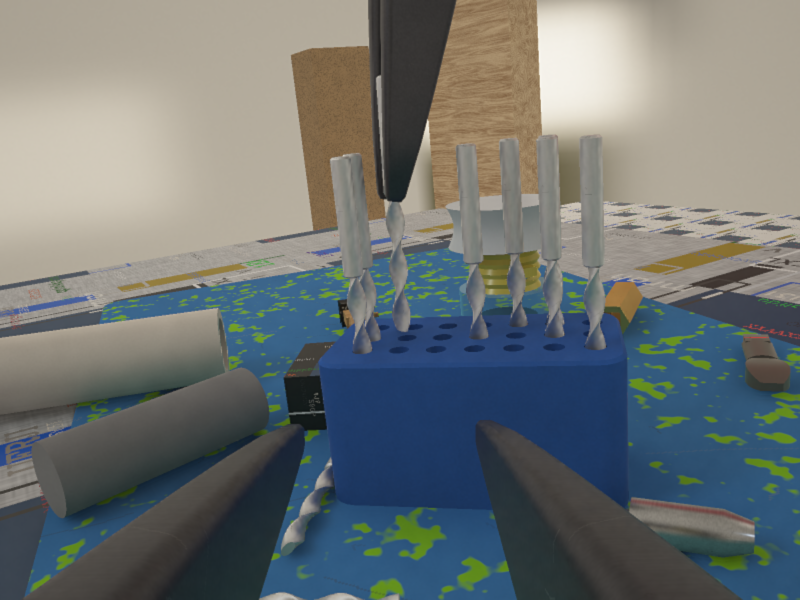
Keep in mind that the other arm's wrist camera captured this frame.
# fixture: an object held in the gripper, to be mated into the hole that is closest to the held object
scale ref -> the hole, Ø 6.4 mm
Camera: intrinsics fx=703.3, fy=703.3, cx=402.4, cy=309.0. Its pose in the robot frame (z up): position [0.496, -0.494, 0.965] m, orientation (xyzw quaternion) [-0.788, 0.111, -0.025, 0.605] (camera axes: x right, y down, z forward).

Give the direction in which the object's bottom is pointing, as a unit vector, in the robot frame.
[-0.03, -0.01, -1.00]
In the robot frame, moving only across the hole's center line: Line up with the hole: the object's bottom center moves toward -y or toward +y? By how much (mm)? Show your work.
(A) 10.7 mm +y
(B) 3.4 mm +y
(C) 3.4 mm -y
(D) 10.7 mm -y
Move to the right ≈ 1.2 mm, along [0.98, -0.18, 0.00]
Move away from the viewer ≈ -3.2 mm, along [0.18, 0.98, 0.00]
y: 1.2 × -0.18 + -3.2 × 0.98 = -3.4 mm
Final answer: C
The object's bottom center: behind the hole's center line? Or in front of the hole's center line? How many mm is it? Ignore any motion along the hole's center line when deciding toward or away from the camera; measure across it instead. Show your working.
Bottom at [402, 329], hole at [406, 338]
Gap along the axis ≈ 2.0 mm
Pushed straight in, it lands at [402, 335]
Its miss has a component of 3.0 px away from the viewer
Scale that way ≈ 0.92 px/mm
Offset = 3.0 / 0.92 = 3.3 mm
Final answer: 3.3 mm behind
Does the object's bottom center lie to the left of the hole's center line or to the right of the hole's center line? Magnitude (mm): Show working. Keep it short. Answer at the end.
Bottom at [402, 329], hole at [406, 338]
Gap along the axis ≈ 2.0 mm
Pushed straight in, it lands at [402, 335]
Its miss has a component of 3.7 px to the left
Scale that way ≈ 3.04 px/mm
Offset = 3.7 / 3.04 = 1.2 mm
Final answer: 1.2 mm left
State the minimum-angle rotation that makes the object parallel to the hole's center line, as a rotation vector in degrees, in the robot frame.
[0, -2, 0]
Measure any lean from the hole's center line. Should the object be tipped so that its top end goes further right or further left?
left
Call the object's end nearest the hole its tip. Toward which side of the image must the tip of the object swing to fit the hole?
Right
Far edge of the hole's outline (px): [406, 335]
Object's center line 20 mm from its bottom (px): [398, 270]
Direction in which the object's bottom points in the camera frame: [0.06, 0.97, 0.25]
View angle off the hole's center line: 72°
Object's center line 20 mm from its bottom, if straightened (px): [396, 270]
